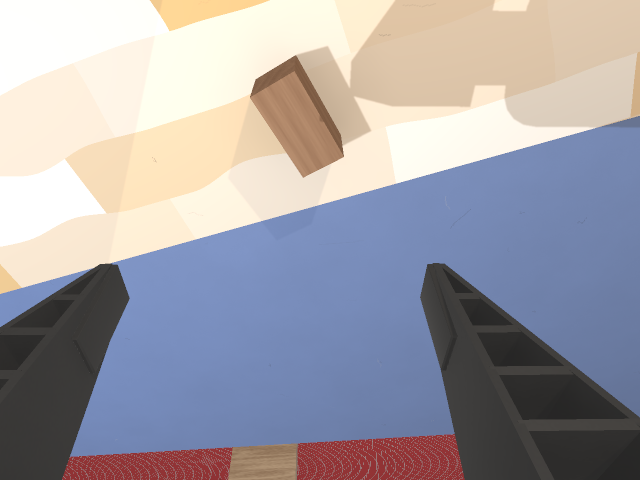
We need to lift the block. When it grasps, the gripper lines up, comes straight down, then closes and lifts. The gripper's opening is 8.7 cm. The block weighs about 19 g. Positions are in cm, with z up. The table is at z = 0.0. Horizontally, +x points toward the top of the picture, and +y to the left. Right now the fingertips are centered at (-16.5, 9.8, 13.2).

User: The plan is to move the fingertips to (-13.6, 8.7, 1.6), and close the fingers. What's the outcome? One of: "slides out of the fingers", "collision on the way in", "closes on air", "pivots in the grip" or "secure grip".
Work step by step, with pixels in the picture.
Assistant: Open fingertips: (217, 63) and (405, 65)
Their height above the table: 1.6 cm
Way in: clear.
The fingers overlap it by 1.0 cm from their tips.
They meet a corner or a slope.
That's too steep for friction to hold.
Answer: slides out of the fingers
